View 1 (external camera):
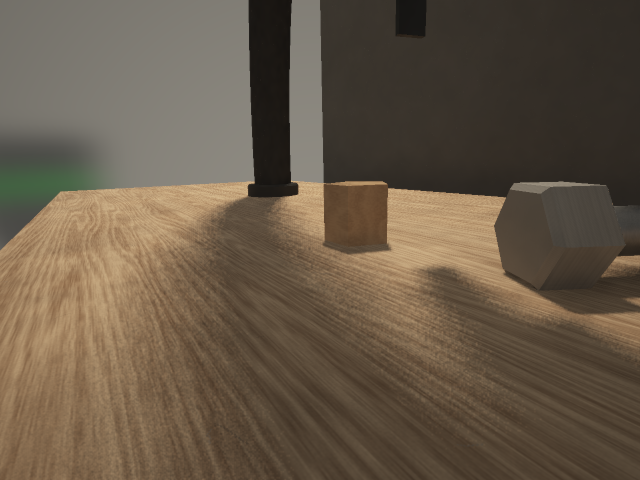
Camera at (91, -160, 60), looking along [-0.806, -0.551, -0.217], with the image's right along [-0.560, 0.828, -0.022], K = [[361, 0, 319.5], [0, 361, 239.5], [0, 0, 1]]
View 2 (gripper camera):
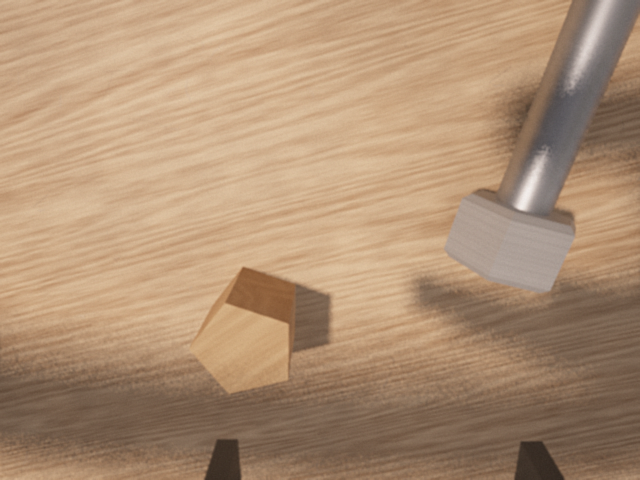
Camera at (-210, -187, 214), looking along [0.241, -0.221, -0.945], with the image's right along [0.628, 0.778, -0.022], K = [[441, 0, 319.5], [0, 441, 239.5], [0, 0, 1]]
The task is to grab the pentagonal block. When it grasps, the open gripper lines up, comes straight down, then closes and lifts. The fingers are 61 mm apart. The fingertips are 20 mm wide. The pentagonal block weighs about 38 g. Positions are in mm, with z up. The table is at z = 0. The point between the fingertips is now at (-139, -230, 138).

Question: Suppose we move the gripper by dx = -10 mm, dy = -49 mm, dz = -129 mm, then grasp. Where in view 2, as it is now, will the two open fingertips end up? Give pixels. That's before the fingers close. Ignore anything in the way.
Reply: (206, 302) and (323, 302)

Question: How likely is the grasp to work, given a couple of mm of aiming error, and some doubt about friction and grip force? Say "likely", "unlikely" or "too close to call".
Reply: too close to call

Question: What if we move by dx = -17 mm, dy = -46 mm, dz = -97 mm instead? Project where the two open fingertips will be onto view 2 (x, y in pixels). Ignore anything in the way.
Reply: (181, 319) and (318, 319)

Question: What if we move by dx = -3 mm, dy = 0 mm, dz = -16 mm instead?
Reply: (244, 415) and (483, 416)

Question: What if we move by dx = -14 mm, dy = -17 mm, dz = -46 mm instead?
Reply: (201, 356) and (390, 356)
